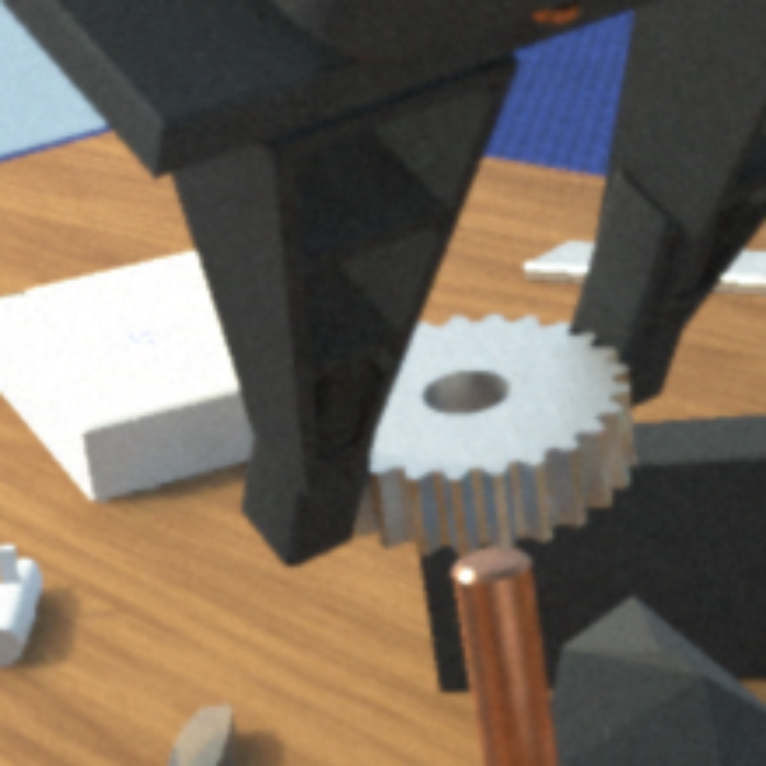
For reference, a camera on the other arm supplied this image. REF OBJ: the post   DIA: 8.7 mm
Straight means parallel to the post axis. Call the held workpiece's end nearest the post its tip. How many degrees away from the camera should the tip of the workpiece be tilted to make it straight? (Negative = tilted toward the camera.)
-11°
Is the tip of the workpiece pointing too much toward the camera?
No
